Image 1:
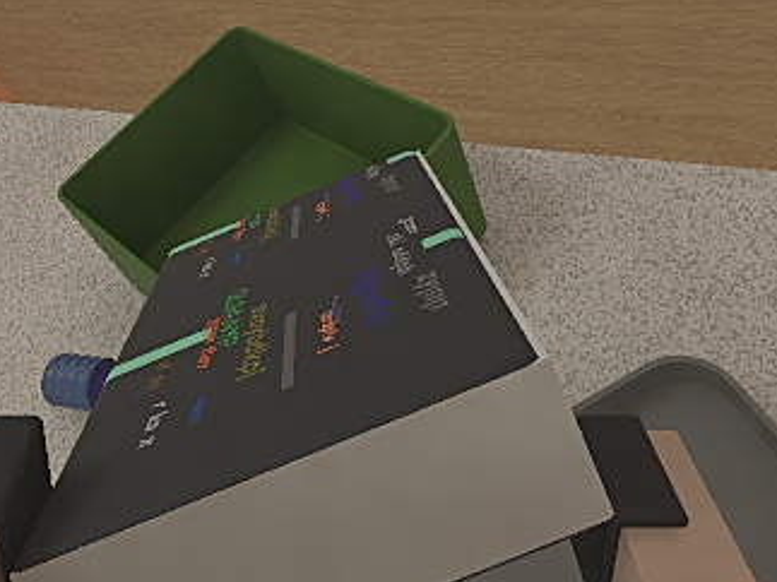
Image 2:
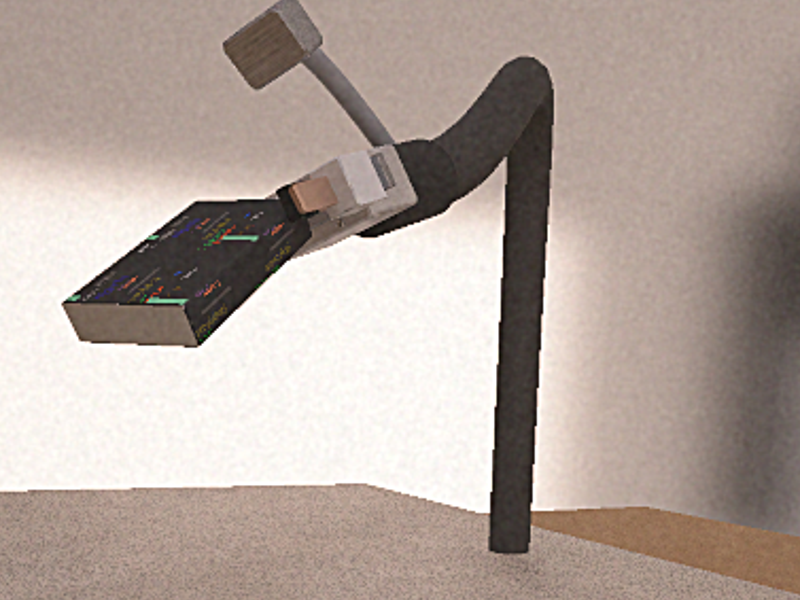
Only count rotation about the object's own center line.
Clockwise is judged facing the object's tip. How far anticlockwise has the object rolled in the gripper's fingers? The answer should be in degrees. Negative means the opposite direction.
-23

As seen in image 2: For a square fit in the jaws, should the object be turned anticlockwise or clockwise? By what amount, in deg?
Anticlockwise, 23°

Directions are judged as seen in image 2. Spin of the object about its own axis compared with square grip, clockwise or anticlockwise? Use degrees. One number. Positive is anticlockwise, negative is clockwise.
-23
